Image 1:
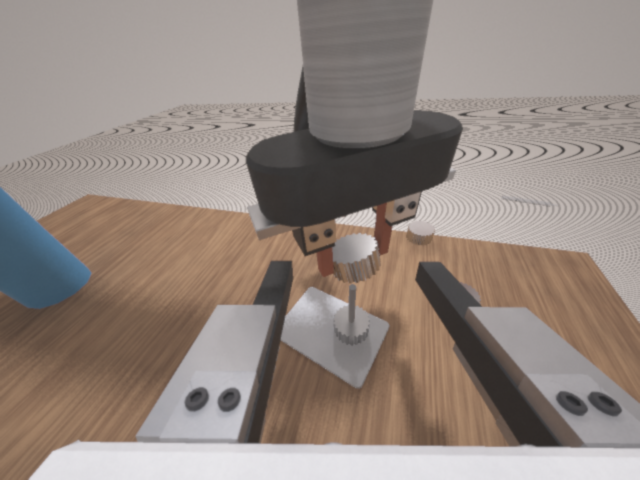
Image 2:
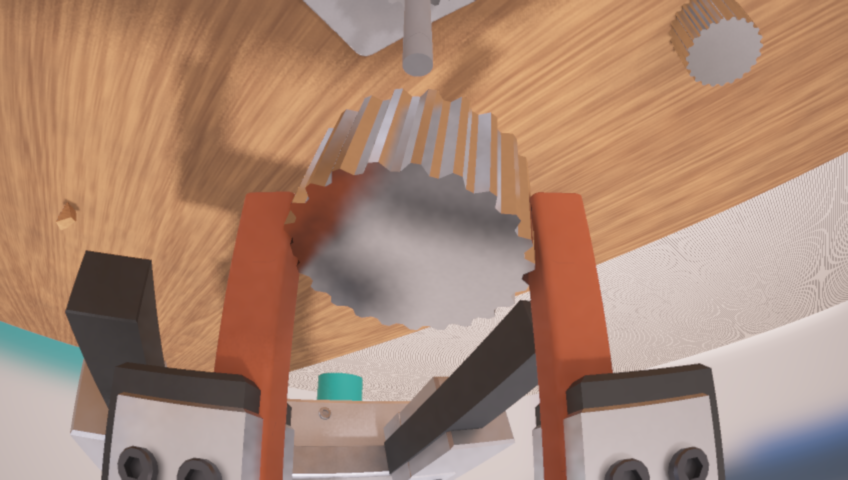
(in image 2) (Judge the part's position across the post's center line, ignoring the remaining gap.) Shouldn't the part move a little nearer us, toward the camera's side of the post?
Yes
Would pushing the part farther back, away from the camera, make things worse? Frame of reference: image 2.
Yes
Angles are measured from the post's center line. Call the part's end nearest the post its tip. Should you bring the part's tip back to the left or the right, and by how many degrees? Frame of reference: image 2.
The left, 8°
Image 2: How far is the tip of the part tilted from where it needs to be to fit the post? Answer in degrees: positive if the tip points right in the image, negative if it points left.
+8°
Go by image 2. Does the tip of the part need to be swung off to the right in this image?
No.
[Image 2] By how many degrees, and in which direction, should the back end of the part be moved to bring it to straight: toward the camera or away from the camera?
13°, away from the camera
